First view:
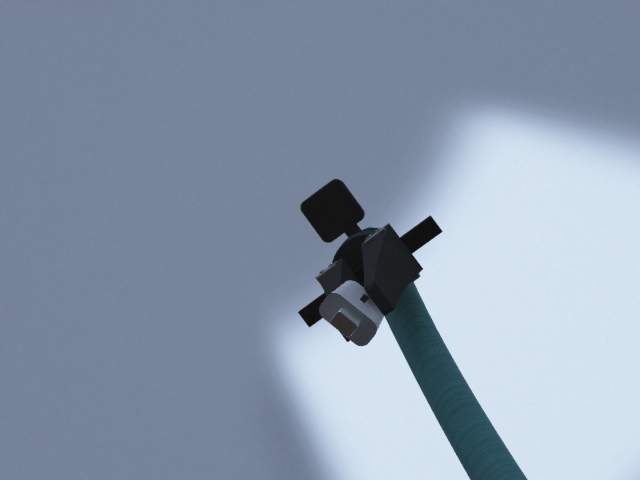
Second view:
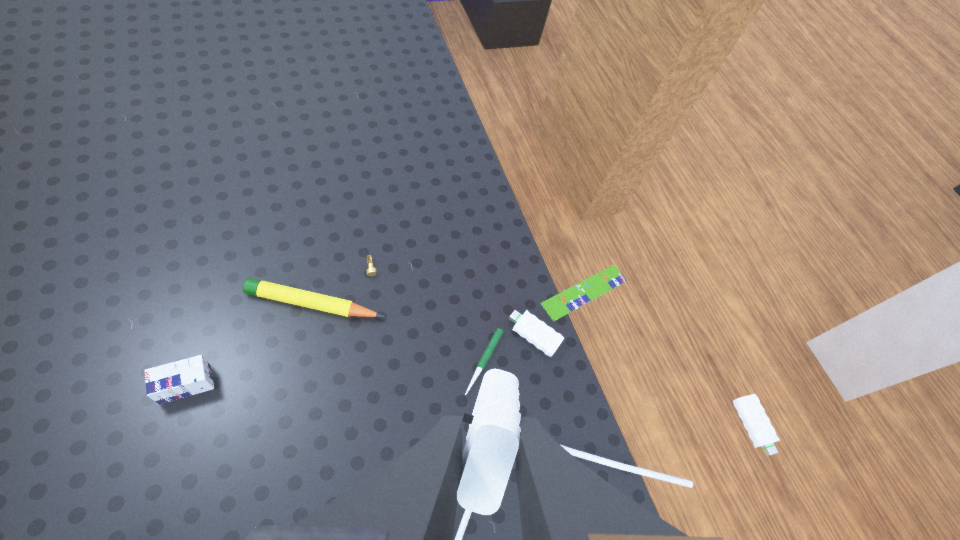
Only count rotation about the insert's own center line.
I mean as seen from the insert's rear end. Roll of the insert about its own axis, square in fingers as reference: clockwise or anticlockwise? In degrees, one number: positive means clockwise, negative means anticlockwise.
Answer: 16

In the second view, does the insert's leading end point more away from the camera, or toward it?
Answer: Away

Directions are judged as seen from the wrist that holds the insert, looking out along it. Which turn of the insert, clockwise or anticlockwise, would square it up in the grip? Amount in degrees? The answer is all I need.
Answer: 16° anticlockwise
